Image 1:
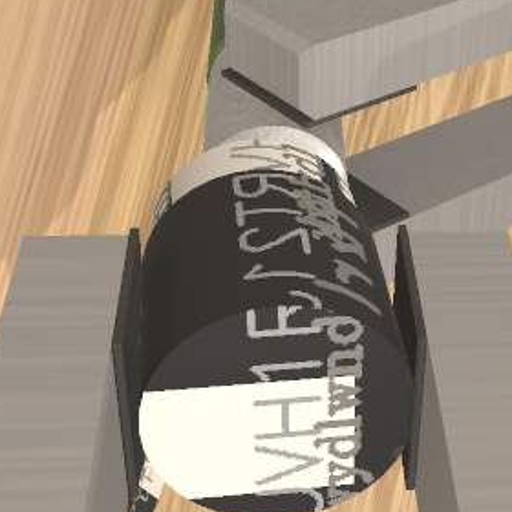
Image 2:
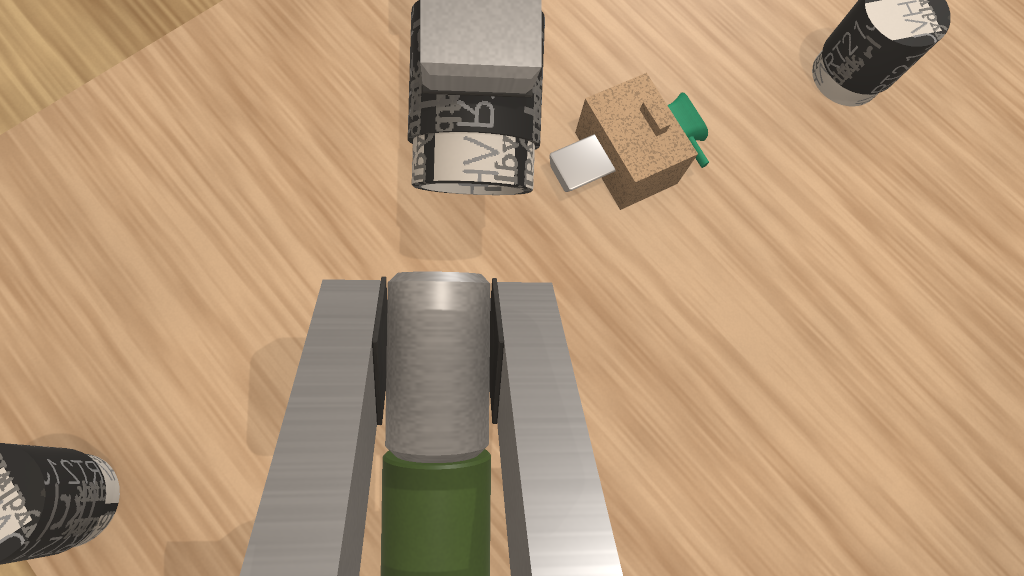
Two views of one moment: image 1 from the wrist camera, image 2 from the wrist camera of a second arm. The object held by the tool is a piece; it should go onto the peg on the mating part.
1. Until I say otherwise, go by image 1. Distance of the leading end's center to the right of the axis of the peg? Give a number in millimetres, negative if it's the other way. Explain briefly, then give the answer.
Leading end at (255, 229), peg at (274, 199)
Gap along the axis ≈ 18.8 mm
Pushed straight on, it lands at (257, 157)
Its miss has a component of 17.3 px to the left
Scale that way ≈ 6.97 px/mm
Offset = 17.3 / 6.97 = 2.5 mm
Final answer: -2.5

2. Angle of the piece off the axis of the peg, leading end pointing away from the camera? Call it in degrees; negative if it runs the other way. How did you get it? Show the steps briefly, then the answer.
If it were straight, the piece would be seen about 33° from end-on
It's seen about 32° from end-on
Its back end leans 33 - 32 = 1° nearer to the camera, so its leading end points further from the camera
Final answer: 1

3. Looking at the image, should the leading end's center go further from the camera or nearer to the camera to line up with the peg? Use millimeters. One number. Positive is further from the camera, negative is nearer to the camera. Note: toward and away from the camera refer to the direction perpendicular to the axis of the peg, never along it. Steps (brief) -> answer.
Image 1: leading end at (255, 229), peg at (274, 199)
Image 2: leading end at (472, 189), peg at (439, 273)
Let g be the gap along the axis, d the offset away from image 1's camera, and s the offset to the right in image 1
s ≈ -2.5 mm
In image 1 it looks 4.0 mm out along the axis: 0.52 g + 0.85 d + 0.01 s = 4.0
In image 2 it looks 18.7 mm out along the axis: 1.0 g + 0.05 s = 18.7
Solving: g = 18.8 mm, d = -6.8 mm
Final answer: 6.8

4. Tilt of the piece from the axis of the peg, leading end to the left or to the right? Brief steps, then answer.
Leading end at (255, 229)
30 mm back along its center line: (274, 375)
If it were straight, that would be at (252, 380)
The difference has a component of 21.9 px to the right
At about 9.24 px/mm, that's 21.9 / 9.24 = 2.4 mm
Its back end leans asin(2.4 / 30) = 5° that way, so its leading end points to the left
Final answer: left
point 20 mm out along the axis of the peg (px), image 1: (274, 278)
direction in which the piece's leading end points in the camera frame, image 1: [-0.15, -0.56, 0.82]
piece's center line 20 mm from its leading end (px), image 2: (475, 97)
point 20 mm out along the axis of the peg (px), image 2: (440, 180)
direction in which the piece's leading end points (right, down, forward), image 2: [-0.04, 1.00, 0.05]
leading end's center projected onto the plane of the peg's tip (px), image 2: (471, 274)

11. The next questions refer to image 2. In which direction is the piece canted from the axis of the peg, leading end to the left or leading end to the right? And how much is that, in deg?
left, 1°
